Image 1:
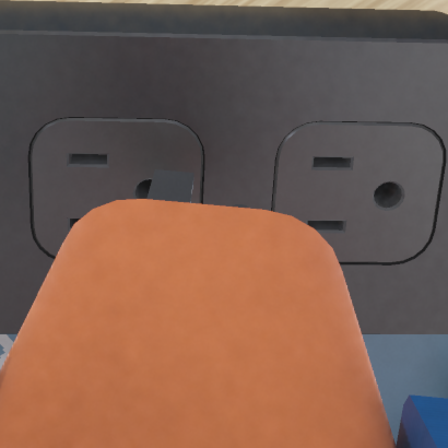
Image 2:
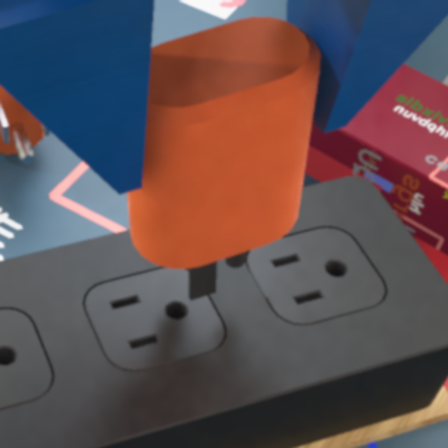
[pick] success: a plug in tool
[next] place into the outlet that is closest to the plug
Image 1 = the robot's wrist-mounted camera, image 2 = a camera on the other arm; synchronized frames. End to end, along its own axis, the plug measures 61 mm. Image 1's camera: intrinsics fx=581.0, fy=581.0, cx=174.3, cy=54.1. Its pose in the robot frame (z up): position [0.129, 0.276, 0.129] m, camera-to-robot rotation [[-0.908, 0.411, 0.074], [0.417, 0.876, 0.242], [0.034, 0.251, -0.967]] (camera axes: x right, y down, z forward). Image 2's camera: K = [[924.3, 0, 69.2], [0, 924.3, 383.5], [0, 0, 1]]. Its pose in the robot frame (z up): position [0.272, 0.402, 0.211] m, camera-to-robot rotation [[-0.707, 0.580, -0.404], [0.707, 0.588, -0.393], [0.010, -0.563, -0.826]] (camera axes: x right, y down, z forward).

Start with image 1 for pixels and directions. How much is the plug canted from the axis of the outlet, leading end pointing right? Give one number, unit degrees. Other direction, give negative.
7.2
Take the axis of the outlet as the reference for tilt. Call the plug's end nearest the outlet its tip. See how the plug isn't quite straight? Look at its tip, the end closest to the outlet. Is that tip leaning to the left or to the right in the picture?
Right
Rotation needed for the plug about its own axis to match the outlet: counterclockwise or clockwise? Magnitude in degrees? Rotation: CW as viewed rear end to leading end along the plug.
1.1° counterclockwise
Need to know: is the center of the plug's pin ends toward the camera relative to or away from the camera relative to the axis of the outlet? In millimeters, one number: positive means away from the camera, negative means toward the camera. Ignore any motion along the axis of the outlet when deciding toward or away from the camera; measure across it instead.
-1
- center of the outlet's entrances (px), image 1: (116, 193)
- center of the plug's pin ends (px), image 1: (203, 212)
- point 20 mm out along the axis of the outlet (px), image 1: (108, 259)
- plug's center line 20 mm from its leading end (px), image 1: (197, 291)
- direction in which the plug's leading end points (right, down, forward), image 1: [0.09, -0.25, 0.96]
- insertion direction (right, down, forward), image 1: [-0.03, -0.25, 0.97]
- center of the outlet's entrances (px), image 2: (154, 316)
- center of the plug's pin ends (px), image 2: (212, 269)
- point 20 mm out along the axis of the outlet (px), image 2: (161, 260)
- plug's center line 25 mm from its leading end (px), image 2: (214, 196)
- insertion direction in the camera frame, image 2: [-0.01, 0.56, 0.83]
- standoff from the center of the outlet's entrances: 10 mm
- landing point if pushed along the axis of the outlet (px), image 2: (206, 295)
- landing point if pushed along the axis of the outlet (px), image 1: (199, 184)
